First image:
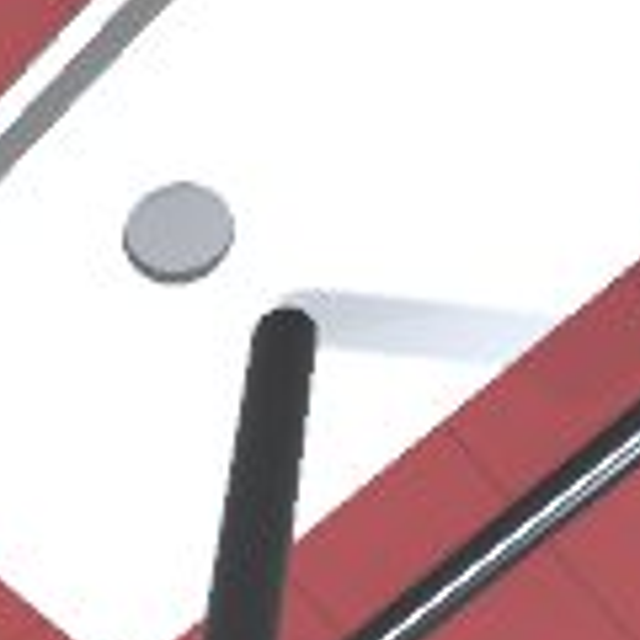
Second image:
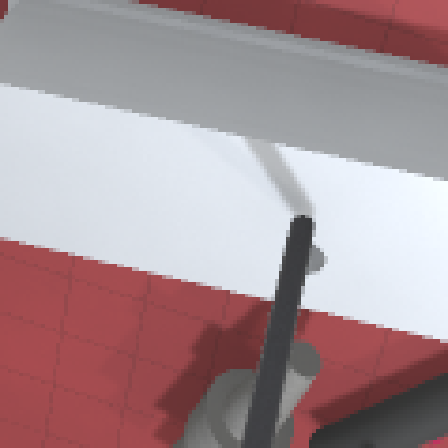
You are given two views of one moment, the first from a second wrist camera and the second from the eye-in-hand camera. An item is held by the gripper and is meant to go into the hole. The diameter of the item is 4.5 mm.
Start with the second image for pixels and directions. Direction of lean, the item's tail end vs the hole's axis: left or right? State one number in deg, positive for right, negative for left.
+6
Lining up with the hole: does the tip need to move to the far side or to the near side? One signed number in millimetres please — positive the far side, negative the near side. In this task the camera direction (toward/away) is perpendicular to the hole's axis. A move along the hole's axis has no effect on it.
+10.0
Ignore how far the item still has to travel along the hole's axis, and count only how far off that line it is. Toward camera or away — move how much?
10.0 mm away from the camera.
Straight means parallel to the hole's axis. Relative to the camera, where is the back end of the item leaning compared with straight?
Toward the camera
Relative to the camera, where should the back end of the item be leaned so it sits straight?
Away from the camera
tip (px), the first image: [284, 335]
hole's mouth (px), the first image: [178, 234]
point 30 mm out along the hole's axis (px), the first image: [163, 397]
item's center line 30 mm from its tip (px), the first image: [252, 558]
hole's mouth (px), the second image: [304, 257]
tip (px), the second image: [302, 225]
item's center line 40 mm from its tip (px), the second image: [262, 418]
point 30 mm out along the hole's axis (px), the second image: [254, 392]
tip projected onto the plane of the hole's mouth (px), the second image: [307, 213]
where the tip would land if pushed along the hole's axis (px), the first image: [284, 319]
